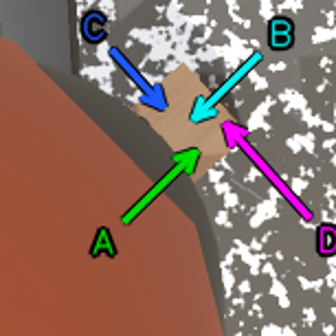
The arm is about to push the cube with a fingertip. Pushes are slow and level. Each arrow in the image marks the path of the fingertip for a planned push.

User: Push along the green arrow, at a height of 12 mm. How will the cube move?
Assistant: It slides, and turns counterclockwise by about 50° (seen from above).
